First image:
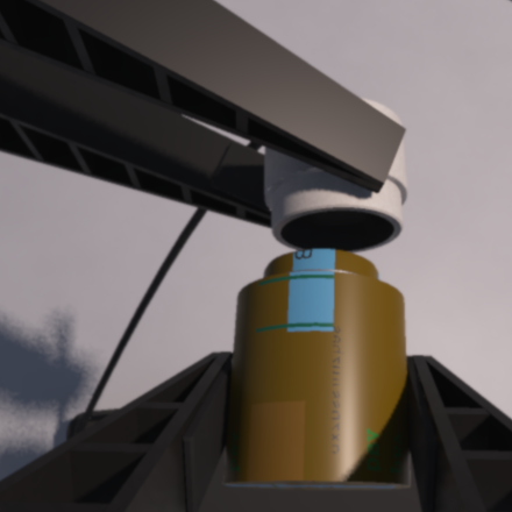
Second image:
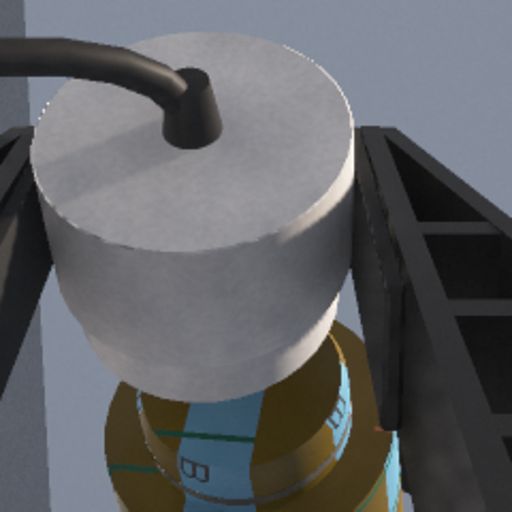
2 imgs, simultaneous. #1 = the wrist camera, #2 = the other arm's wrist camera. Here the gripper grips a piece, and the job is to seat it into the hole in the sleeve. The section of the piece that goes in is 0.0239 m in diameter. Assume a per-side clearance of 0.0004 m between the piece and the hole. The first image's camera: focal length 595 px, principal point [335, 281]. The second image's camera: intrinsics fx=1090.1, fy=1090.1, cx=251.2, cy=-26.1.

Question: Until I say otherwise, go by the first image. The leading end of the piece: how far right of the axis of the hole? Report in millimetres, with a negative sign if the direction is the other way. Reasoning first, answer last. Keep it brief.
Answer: Tip at [321, 271], hole at [337, 233]
Gap along the axis ≈ 9.9 mm
Pushed straight in, it lands at [320, 227]
Its miss has a component of 16.8 px left
Scale that way ≈ 4.65 px/mm
Offset = 16.8 / 4.65 = 3.6 mm
So: -3.6

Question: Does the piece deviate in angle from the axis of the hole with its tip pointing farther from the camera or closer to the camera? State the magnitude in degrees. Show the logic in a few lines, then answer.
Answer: If it were straight, the piece would be seen about 72° from end-on
It's seen about 68° from end-on
Its tail end leans 72 - 68 = 4° closer to the camera, so its tip points farther from the camera
So: farther, 4 deg

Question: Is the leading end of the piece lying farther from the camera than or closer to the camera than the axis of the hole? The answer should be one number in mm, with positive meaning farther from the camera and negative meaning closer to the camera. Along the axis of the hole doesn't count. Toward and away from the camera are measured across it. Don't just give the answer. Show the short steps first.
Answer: The first image: tip at [321, 271], hole at [337, 233]
The second image: tip at [240, 376], hole at [209, 289]
Let g be the gap along the axis, d the offset away from the first image's camera, and s the offset to the right in the first image
s ≈ -3.6 mm
In the first image it looks 7.9 mm out along the axis: 0.93 g + 0.37 d + 0.01 s = 7.9
In the second image it looks 2.5 mm across the axis (right is positive): -0.96 d + 0.27 s = 2.5
Solving: g = 10.0 mm, d = -3.6 mm
So: -3.6
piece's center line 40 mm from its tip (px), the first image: [317, 474]
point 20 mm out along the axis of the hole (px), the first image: [340, 322]
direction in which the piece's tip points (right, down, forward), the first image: [0.01, -0.93, 0.37]
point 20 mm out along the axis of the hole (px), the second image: [220, 399]
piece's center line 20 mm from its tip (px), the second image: [261, 484]
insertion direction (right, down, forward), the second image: [-0.05, -0.82, -0.57]
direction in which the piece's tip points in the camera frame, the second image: [-0.12, -0.85, -0.52]
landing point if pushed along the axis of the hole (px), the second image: [236, 320]

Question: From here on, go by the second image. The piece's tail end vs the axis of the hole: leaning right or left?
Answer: right

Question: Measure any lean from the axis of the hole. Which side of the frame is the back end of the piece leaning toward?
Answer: Right

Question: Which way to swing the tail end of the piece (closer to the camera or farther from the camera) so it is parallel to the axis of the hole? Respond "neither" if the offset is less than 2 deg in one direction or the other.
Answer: farther

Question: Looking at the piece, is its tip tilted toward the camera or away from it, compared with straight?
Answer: away
